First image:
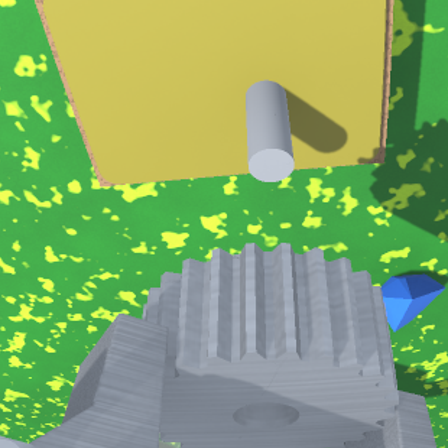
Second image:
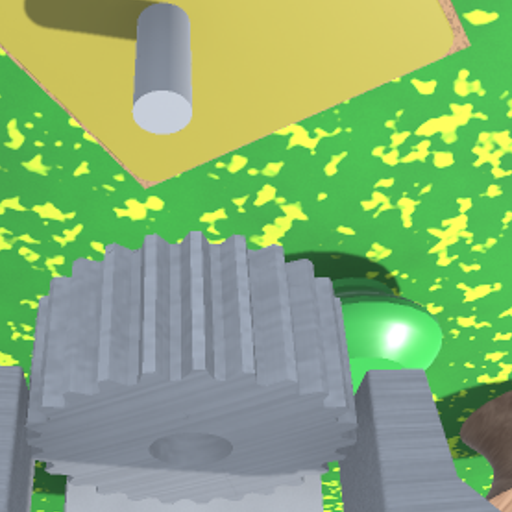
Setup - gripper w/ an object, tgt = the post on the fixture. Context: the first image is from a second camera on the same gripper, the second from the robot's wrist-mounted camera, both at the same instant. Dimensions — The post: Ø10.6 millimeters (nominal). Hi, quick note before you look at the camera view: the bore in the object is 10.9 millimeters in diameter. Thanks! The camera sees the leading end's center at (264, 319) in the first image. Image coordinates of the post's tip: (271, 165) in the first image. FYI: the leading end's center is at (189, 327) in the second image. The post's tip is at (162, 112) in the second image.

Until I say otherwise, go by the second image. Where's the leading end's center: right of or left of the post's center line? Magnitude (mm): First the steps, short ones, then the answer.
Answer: Leading end at (189, 327), post at (162, 112)
Gap along the axis ≈ 43.2 mm
Pushed straight on, it lands at (187, 117)
Its miss has a component of 24.8 px right
Scale that way ≈ 5.66 px/mm
Offset = 24.8 / 5.66 = 4.4 mm
=> 4.4 mm right
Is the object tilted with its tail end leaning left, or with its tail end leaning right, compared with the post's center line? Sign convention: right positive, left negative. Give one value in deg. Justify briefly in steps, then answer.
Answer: Leading end at (189, 327)
10 mm back along its center line: (190, 389)
If it were straight, that would be at (189, 389)
The difference has a component of 0.9 px right
At about 7.38 px/mm, that's 0.9 / 7.38 = 0.1 mm
Its tail end leans asin(0.1 / 10) = 1° that way, so its leading end points left
=> 1
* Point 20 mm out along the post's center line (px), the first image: (276, 232)
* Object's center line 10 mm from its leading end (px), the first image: (265, 368)
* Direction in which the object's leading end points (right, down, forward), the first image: [0.03, -0.75, 0.66]
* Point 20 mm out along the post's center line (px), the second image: (160, 198)
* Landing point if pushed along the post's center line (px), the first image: (256, 156)
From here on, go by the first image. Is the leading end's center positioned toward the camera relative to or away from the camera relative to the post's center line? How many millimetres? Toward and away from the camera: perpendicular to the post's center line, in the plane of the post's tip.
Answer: 3.2 mm toward
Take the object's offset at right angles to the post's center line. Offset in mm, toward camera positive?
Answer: 3.2 mm
